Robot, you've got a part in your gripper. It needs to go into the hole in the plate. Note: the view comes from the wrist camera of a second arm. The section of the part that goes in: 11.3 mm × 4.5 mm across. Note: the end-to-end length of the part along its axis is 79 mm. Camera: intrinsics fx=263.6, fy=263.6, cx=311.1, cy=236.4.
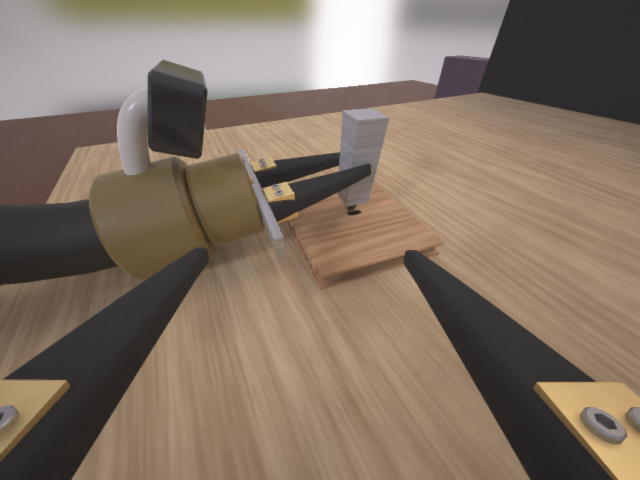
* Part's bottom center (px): (350, 209)
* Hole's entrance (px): (354, 212)
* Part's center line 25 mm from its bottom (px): (354, 184)
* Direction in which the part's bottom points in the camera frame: [-0.03, 0.76, 0.65]
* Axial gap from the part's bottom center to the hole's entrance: 0 mm
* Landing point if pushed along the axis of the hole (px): (350, 209)
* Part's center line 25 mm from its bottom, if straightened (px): (353, 183)
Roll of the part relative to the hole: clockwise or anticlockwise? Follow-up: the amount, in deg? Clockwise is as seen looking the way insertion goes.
Unclear from this view: somewhere between 26.0° clockwise and 6.0° anticlockwise. A closer look or another angle would help.
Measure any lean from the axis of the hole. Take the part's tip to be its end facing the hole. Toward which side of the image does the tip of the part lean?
Left
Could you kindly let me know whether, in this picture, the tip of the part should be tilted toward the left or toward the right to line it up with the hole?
The tip should be tilted toward the right.
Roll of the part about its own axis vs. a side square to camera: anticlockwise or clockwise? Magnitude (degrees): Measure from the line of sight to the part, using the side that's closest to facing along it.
Can't tell exactly from this view: somewhere between 14.0° anticlockwise and 47.0° anticlockwise. A closer look or another angle would help.
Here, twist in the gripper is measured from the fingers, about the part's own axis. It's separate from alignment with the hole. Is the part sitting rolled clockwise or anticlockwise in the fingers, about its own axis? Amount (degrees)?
Unclear from this view: somewhere between 26.0° clockwise and 7.0° anticlockwise. A closer look or another angle would help.
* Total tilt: 2.5°
